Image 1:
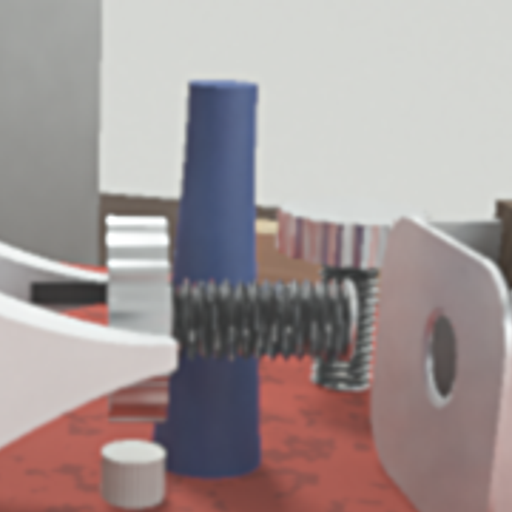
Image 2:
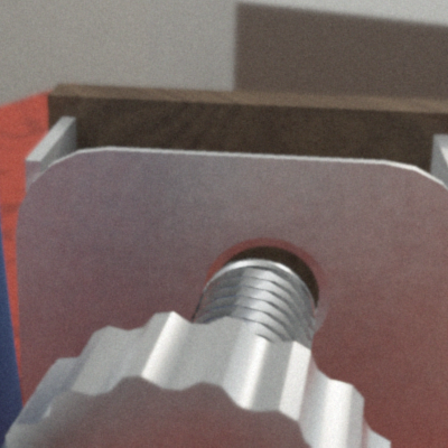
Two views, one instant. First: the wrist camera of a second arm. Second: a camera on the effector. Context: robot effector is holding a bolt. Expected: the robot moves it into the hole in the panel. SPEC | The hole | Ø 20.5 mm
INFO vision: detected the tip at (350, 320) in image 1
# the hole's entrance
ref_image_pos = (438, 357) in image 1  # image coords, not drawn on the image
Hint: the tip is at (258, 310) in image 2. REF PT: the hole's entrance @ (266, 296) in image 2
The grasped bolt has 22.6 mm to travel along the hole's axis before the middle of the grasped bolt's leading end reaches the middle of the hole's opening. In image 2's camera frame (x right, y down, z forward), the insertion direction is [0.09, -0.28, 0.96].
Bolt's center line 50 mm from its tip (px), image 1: (140, 320)
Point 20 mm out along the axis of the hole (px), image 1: (359, 358)
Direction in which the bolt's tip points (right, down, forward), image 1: [1.00, 0.00, 0.05]
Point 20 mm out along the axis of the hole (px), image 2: (262, 350)
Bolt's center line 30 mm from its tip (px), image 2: (225, 417)
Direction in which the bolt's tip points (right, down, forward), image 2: [0.20, -0.29, 0.94]
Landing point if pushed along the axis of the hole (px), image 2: (263, 253)
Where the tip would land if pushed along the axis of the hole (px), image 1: (441, 320)
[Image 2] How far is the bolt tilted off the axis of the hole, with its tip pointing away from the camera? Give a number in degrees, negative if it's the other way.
-1
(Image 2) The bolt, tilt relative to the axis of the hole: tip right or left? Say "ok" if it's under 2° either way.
Right
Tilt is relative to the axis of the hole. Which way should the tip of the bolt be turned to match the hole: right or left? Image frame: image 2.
Left
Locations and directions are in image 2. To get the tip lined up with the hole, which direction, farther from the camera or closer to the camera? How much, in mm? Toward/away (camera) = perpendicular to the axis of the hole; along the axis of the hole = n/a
Farther, 9 mm
